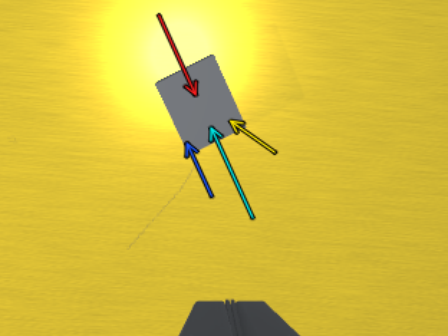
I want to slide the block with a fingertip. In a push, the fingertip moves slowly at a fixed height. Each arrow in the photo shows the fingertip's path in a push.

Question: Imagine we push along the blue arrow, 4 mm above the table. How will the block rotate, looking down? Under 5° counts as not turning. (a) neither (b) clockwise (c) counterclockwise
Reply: b
